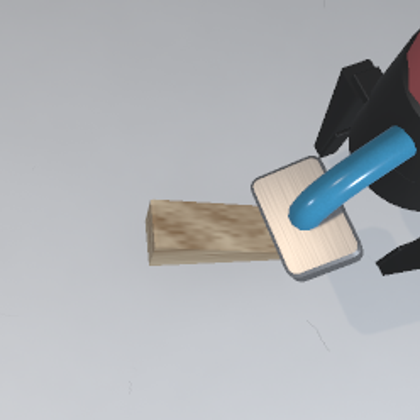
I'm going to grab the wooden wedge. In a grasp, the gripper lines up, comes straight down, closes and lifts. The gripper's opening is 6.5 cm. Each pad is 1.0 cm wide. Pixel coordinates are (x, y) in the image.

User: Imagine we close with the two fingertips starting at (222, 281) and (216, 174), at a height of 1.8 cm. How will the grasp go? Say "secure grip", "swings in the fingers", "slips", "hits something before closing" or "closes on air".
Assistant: secure grip
